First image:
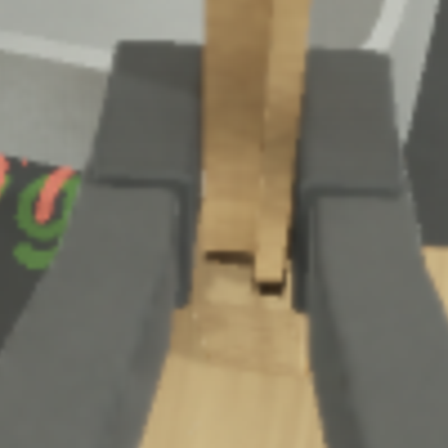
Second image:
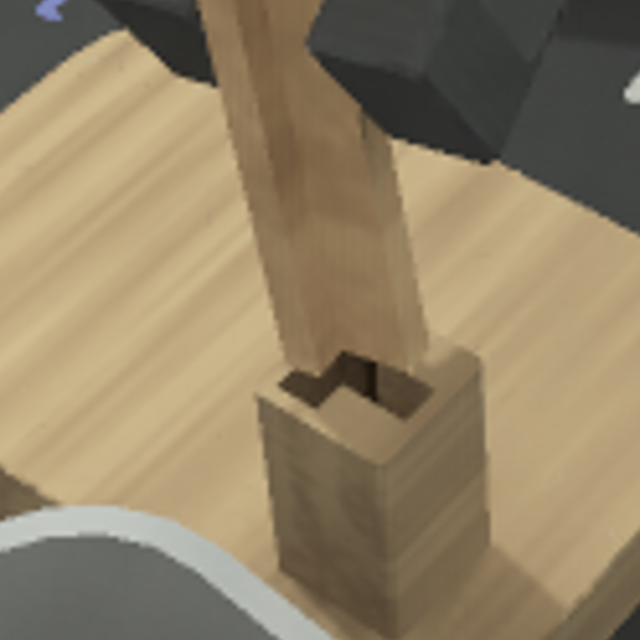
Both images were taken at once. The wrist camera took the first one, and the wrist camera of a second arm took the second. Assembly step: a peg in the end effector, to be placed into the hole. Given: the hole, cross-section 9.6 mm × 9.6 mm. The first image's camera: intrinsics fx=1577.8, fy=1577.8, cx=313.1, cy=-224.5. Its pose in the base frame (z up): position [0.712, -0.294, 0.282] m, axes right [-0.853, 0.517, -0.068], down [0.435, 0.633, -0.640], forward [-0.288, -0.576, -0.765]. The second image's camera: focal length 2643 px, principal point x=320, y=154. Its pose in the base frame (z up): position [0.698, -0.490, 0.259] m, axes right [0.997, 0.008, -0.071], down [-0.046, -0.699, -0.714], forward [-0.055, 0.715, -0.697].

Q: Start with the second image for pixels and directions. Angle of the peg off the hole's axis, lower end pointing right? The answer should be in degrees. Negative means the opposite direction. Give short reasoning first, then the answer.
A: Lower end at x=369, y=343
20 mm back along its center line: x=323, y=128
If it were straight, that would be at x=351, y=142
The difference has a component of 27.0 px left
At about 15.08 px/mm, that's 27.0 / 15.08 = 1.8 mm
Its rear end leans asin(1.8 / 20) = 5° that way, so its lower end points right
So: +5
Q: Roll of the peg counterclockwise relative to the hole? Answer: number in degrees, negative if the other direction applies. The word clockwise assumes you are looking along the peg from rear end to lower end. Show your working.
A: Across its lower end, its midline runs from x=319, y=326 to x=420, y=360
Matched to the hole, that would run from x=323, y=321 to x=415, y=365
So it's rolled about 7° counterclockwise
So: +7
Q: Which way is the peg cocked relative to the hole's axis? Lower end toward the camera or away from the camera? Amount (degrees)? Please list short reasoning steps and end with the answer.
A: Lower end at x=369, y=343
20 mm back along its center line: x=323, y=128
If it were straight, that would be at x=351, y=142
The difference has a component of 17.8 px away from the camera
At about 10.44 px/mm, that's 17.8 / 10.44 = 1.7 mm
Its rear end leans asin(1.7 / 20) = 5° that way, so its lower end points toward the camera
So: 5 degrees toward
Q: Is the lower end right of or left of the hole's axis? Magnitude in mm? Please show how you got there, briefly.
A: Lower end at x=369, y=343, hole at x=368, y=375
Gap along the axis ≈ 3.4 mm
Pushed straight in, it lands at x=371, y=374
Its miss has a component of 3.1 px right
Scale that way ≈ 13.85 px/mm
Offset = 3.1 / 13.85 = 0.2 mm
So: 0.2 mm right
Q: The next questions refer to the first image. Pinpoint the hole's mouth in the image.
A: x=248, y=250
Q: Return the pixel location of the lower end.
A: x=243, y=239
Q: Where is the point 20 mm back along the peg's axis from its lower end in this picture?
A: x=247, y=159
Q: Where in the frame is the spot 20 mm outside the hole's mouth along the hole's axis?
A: x=228, y=169
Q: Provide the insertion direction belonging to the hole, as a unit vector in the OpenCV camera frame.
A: [0.07, 0.64, 0.77]
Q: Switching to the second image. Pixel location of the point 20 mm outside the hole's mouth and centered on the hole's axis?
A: x=351, y=179
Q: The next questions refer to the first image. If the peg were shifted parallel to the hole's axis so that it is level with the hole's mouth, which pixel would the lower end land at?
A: x=246, y=252
